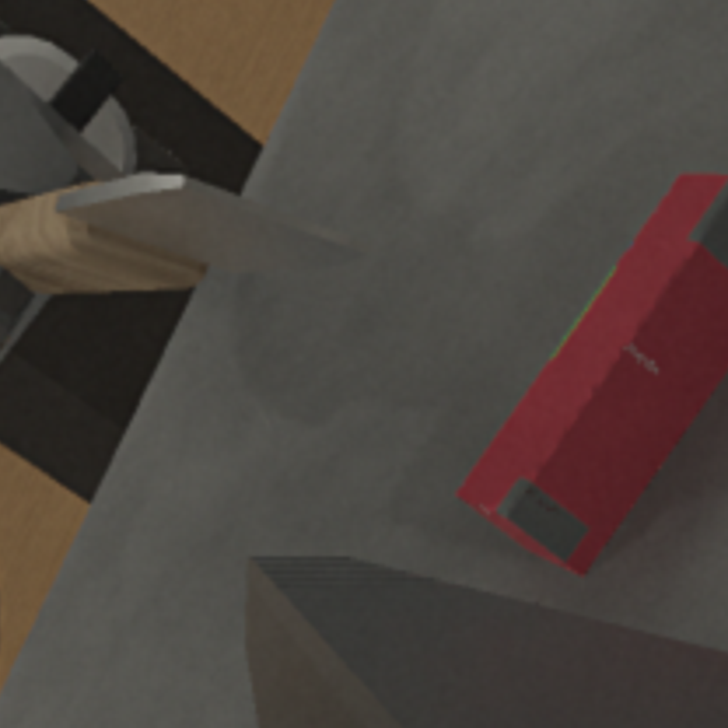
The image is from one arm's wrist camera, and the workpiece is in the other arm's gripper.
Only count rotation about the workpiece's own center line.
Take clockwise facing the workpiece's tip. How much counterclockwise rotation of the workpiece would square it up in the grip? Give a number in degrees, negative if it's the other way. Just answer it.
-23
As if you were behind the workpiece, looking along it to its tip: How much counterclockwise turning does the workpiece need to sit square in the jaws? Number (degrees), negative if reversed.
23
